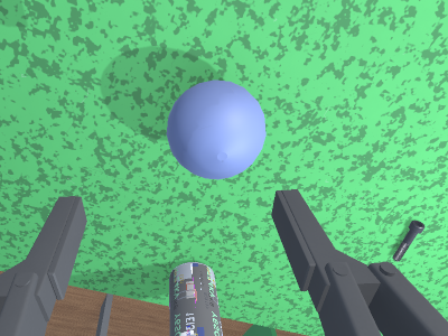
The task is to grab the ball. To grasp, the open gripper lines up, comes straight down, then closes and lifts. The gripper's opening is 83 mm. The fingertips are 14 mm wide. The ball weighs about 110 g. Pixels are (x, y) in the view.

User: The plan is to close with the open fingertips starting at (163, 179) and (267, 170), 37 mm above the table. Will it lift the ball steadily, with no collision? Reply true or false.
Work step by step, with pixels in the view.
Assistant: Way in: clear.
The fingers overlap it by 14 mm from their tips.
They only catch its edge, so the first finger pushes it aside.
Answer: false
